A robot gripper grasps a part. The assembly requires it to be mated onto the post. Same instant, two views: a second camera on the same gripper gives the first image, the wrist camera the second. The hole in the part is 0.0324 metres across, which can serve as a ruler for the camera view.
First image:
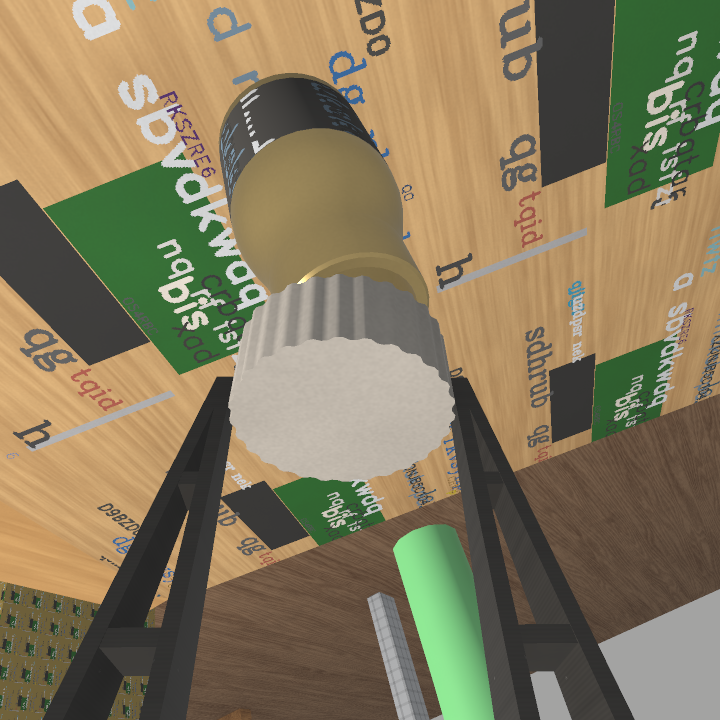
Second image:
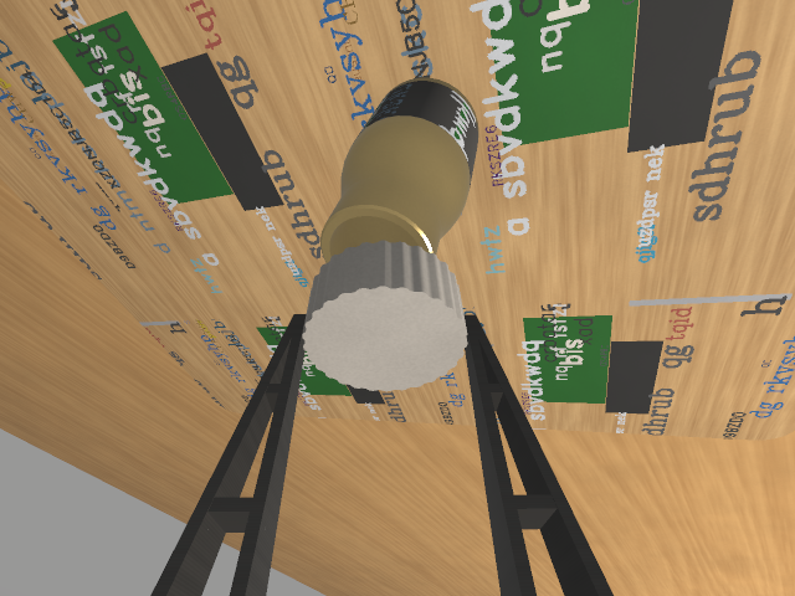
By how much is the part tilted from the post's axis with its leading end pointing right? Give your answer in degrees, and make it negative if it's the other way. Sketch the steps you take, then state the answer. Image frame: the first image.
Leading end at [342, 356]
10 mm back along its center line: [342, 397]
If it were straight, that would be at [356, 396]
The difference has a component of 13.2 px left
At about 5.9 px/mm, that's 13.2 / 5.9 = 2.2 mm
Its tail end leans asin(2.2 / 10) = 13° that way, so its leading end points right
Answer: 13
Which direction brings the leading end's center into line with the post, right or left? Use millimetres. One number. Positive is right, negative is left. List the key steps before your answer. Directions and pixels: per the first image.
Leading end at [342, 356], post at [356, 319]
Gap along the axis ≈ 12.4 mm
Pushed straight on, it lands at [328, 312]
Its miss has a component of 24.4 px left
Scale that way ≈ 5.01 px/mm
Offset = 24.4 / 5.01 = 4.9 mm
Answer: 4.9
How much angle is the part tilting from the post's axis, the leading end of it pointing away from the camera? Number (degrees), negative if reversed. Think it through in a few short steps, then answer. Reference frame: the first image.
Leading end at [342, 356]
10 mm back along its center line: [342, 397]
If it were straight, that would be at [356, 396]
The difference has a component of 2.2 px towards the camera
At about 3.77 px/mm, that's 2.2 / 3.77 = 0.6 mm
Its tail end leans asin(0.6 / 10) = 3° that way, so its leading end points away from the camera
Answer: 3
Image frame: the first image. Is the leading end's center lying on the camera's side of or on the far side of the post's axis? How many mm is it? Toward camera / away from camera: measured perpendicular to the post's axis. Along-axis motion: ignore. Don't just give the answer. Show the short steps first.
The first image: leading end at [342, 356], post at [356, 319]
The second image: leading end at [385, 300], post at [375, 257]
Let g be the gap along the axis, d the offset away from the first image's camera, and s the offset to the right in the first image
s ≈ -4.9 mm
In the first image it looks 5.3 mm out along the axis: 0.69 g + 0.73 d + 0.02 s = 5.3
In the second image it looks 8.9 mm out along the axis: 0.66 g - 0.63 d + 0.4 s = 8.9
Solving: g = 12.4 mm, d = -4.3 mm
Answer: 4.3 mm to the camera's side
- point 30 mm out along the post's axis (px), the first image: [400, 435]
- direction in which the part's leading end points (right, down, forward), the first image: [-0.02, -0.70, 0.71]
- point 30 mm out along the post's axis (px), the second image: [340, 342]
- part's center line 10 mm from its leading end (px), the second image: [385, 330]
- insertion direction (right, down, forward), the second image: [0.21, -0.68, 0.70]
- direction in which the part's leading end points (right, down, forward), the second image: [-0.02, -0.70, 0.71]
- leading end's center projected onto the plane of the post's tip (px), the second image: [396, 268]
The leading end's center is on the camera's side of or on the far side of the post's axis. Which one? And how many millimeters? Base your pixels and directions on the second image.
1.2 mm to the far side
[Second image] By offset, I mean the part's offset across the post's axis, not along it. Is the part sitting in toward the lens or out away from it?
out
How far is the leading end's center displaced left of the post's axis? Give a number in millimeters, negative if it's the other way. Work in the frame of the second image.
-6.3
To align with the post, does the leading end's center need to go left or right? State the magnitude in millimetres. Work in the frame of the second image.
6.3 mm left
